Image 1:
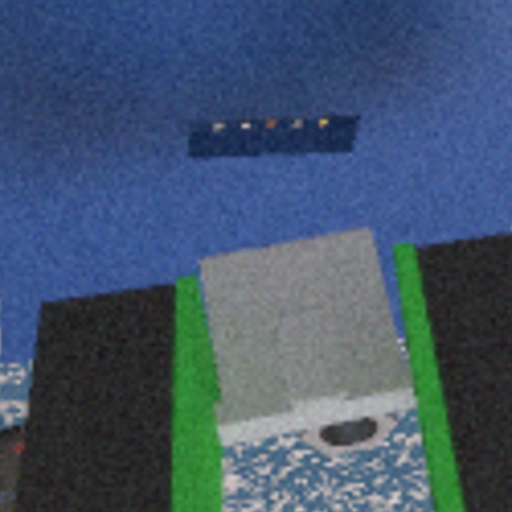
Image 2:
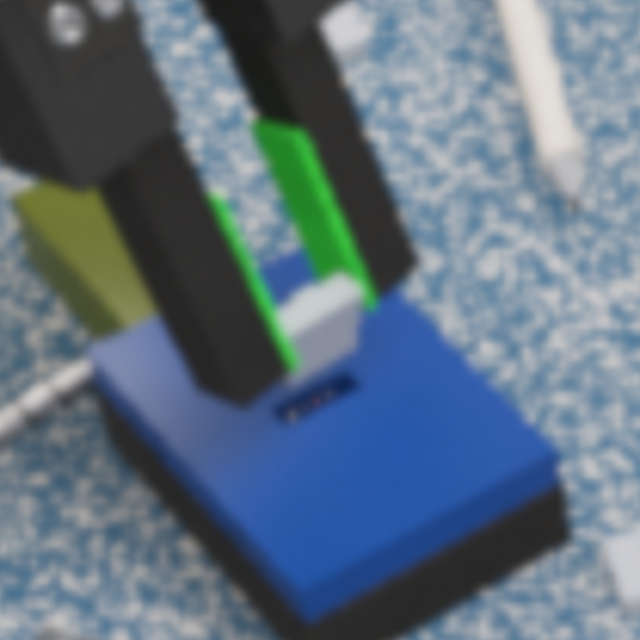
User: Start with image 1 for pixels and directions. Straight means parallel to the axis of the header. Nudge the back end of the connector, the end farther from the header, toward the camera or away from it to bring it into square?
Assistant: Toward the camera
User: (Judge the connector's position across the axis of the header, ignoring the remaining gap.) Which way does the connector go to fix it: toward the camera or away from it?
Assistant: Toward the camera, 2.1 mm.
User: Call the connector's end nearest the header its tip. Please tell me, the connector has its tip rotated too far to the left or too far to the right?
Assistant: Too far to the left.
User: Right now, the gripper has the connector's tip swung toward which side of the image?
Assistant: Left
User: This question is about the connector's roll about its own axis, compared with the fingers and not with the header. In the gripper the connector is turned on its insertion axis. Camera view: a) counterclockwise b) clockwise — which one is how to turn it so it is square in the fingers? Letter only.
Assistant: a
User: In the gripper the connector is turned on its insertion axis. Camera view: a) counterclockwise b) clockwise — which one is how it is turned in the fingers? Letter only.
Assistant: b
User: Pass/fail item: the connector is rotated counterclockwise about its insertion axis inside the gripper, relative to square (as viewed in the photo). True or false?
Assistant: False
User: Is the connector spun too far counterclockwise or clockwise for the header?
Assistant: Counterclockwise
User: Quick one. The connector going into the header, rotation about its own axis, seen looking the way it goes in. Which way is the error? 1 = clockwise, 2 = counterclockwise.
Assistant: 2
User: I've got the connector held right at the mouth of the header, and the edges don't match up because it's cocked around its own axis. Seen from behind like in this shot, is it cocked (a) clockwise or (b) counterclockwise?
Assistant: b
